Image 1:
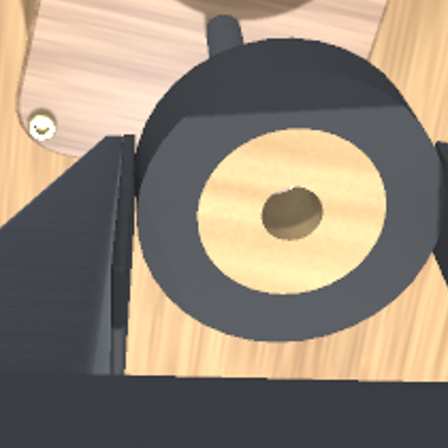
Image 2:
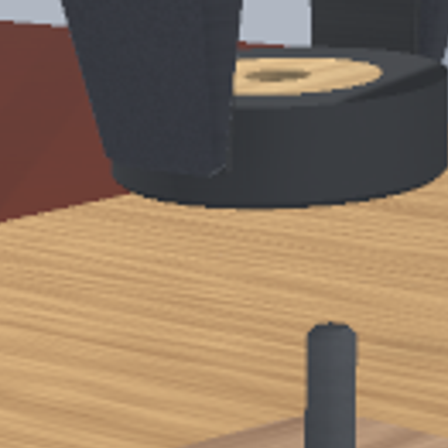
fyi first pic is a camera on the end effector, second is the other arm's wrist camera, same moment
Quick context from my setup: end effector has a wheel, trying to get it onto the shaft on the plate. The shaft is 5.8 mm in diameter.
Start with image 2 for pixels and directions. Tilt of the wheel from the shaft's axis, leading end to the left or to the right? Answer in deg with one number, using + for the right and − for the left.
2

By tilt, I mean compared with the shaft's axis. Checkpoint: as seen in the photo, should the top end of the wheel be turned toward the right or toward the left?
right

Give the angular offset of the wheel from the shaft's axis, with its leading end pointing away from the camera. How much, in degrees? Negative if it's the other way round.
2

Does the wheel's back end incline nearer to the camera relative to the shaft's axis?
yes

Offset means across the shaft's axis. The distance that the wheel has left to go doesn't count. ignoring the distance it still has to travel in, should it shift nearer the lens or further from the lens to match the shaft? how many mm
further from the lens, 2 mm

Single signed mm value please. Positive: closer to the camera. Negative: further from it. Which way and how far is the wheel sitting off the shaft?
2
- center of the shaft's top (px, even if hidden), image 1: (232, 81)
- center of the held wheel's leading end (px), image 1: (276, 168)
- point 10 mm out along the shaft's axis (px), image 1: (238, 112)
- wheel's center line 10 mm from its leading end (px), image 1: (291, 210)
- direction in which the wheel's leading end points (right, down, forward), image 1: [-0.06, -0.33, 0.94]
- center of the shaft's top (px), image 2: (331, 326)
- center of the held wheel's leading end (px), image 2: (280, 172)
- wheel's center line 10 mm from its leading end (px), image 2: (277, 82)
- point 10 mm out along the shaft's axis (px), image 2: (332, 238)
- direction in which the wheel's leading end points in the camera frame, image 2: [0.04, 0.95, 0.32]
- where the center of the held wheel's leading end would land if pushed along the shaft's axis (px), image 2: (279, 329)
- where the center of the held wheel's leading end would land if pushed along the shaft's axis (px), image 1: (262, 107)
